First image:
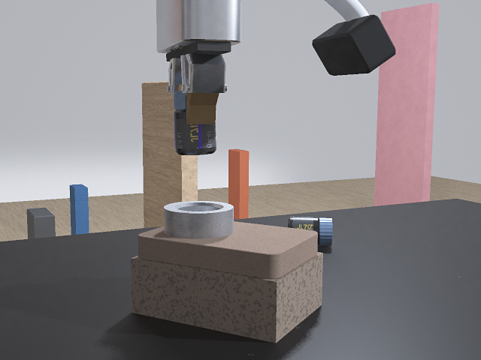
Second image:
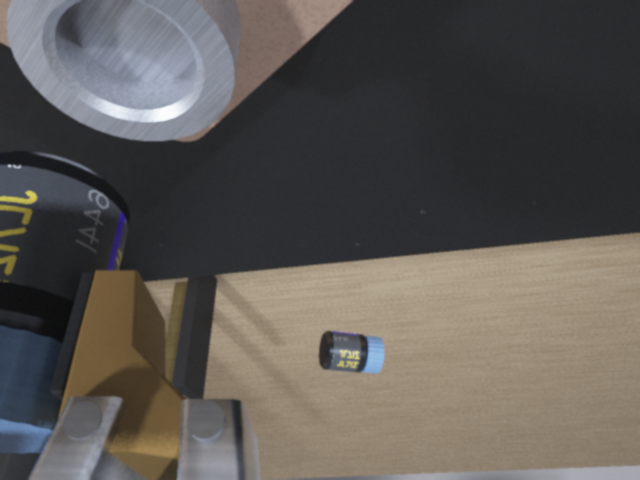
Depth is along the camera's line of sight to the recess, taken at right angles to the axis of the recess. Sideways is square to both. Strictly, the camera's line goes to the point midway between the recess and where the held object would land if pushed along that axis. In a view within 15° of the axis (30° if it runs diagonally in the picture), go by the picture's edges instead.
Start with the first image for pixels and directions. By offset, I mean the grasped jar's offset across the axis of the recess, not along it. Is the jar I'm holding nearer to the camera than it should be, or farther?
It's farther than it should be.
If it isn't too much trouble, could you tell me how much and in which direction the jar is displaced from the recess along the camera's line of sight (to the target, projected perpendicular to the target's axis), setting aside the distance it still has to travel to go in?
6 mm away from the camera
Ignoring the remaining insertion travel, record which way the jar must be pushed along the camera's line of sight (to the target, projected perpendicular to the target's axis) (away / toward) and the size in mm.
Toward, 6 mm
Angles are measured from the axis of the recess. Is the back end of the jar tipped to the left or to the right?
left
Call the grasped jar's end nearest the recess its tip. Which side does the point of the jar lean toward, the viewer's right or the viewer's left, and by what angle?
The viewer's right, 2.3°
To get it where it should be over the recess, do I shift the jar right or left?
right
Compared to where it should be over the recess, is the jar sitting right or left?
left
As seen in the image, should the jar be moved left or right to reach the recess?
Right
